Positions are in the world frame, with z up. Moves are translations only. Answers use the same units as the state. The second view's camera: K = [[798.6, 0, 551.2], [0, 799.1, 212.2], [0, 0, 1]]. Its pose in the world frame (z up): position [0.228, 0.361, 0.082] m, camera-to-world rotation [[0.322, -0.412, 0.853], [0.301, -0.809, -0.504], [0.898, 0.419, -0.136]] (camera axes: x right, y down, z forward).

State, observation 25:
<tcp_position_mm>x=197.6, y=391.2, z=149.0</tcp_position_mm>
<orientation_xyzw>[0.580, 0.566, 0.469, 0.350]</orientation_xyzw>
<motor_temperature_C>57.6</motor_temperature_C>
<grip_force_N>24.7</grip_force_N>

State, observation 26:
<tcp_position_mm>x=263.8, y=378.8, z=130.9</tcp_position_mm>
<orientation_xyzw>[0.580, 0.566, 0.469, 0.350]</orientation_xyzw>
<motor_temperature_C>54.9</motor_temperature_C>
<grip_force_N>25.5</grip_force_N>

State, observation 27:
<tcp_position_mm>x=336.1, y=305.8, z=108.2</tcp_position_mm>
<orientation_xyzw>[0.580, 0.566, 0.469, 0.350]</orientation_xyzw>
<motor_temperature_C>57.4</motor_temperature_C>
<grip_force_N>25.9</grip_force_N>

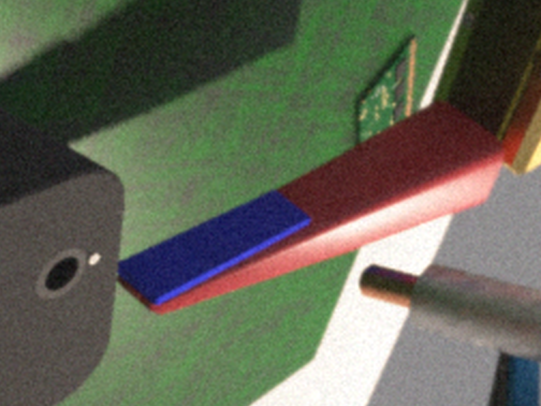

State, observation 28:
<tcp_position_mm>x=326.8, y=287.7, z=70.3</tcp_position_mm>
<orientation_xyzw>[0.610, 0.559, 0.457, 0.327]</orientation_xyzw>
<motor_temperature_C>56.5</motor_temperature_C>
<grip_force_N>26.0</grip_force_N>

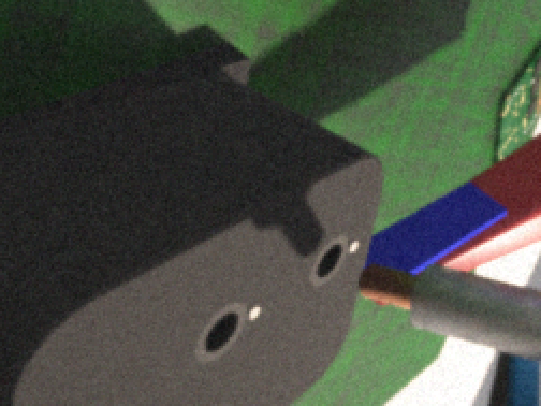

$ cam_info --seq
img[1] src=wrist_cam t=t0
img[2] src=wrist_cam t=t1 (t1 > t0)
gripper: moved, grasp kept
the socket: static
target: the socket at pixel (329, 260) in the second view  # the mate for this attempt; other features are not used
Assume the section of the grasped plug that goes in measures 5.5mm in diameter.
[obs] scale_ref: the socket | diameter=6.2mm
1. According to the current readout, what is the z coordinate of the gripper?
70.3

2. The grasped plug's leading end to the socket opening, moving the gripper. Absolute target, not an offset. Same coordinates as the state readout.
x=326.9, y=287.8, z=63.7

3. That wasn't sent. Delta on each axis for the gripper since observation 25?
x=129.2, y=-103.5, z=-78.7
